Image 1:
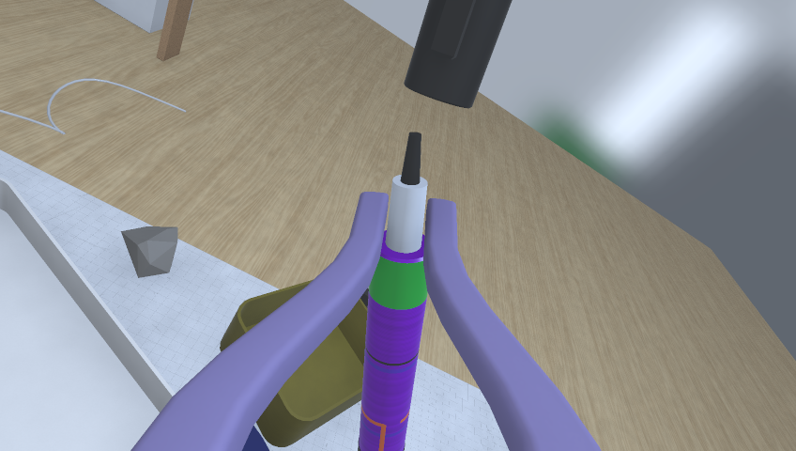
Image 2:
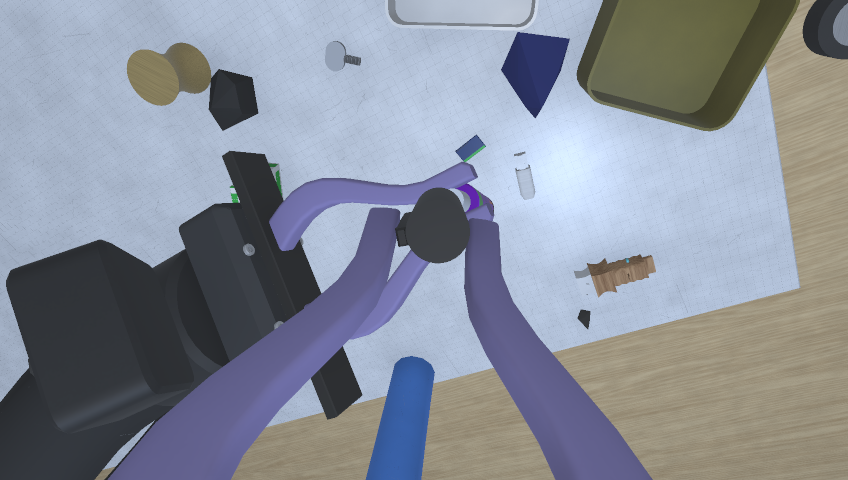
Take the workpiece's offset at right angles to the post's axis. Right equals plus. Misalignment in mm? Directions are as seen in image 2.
-1.0 mm
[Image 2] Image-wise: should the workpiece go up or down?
Up
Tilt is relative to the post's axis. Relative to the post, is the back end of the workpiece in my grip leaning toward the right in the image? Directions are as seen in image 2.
Yes
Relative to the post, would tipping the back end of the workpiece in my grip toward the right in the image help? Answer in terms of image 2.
No
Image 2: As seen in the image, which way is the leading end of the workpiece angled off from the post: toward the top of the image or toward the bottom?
top
